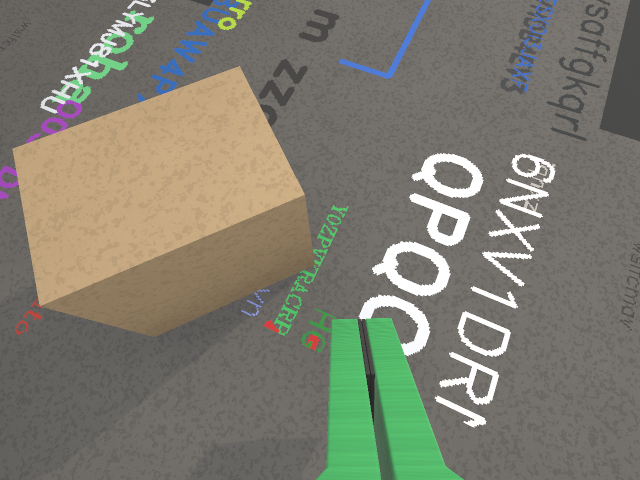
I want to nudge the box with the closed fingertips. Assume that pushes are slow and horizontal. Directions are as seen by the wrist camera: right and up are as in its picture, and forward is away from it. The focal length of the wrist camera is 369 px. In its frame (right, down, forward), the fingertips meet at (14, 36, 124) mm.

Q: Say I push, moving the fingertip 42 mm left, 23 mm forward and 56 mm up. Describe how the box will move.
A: It slides, and turns counterclockwise by about 40° (seen from above).
